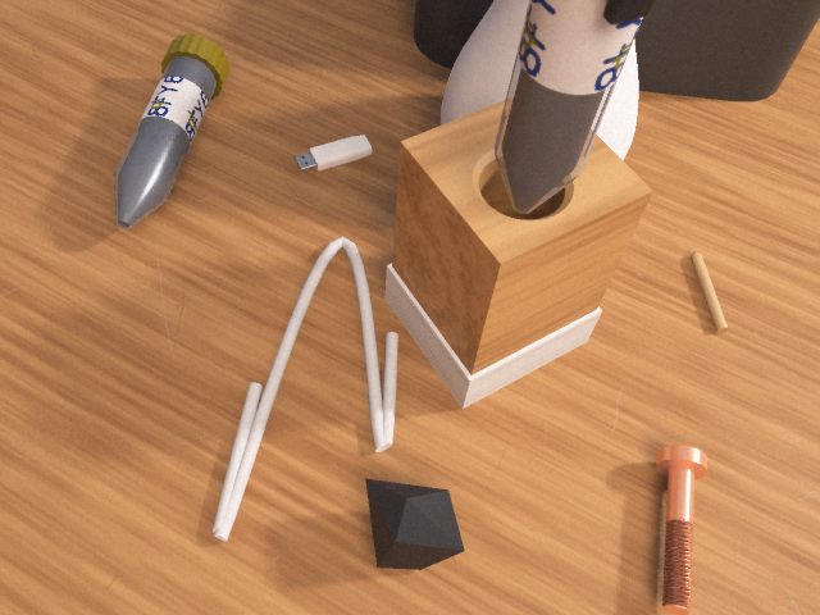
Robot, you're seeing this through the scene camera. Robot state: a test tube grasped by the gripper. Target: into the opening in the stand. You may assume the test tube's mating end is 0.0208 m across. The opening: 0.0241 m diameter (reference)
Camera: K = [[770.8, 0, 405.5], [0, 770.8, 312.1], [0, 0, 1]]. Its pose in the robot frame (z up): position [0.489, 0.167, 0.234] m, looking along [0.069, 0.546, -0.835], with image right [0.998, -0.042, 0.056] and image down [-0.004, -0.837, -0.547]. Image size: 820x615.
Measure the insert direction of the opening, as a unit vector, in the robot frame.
[0.00, 0.00, -1.00]

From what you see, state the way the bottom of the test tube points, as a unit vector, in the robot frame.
[-0.02, 0.03, -1.00]

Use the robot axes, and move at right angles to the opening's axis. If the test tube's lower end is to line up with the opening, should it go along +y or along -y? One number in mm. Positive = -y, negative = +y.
-18

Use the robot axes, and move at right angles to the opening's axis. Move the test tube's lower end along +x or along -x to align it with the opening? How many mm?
4 mm +x

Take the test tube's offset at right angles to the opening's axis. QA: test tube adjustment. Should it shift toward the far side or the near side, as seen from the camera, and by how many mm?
Far side, 19 mm

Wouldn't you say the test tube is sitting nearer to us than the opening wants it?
Yes

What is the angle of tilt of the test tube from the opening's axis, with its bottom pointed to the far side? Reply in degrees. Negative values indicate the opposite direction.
1.5

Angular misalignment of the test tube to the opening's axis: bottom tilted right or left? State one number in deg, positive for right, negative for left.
-1.5
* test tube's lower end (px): (522, 205)
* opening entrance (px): (523, 181)
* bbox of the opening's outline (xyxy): [479, 150, 566, 214]
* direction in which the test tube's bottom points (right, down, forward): [-0.07, 0.52, 0.85]
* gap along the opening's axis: 11 mm
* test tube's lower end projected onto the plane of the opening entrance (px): (515, 233)
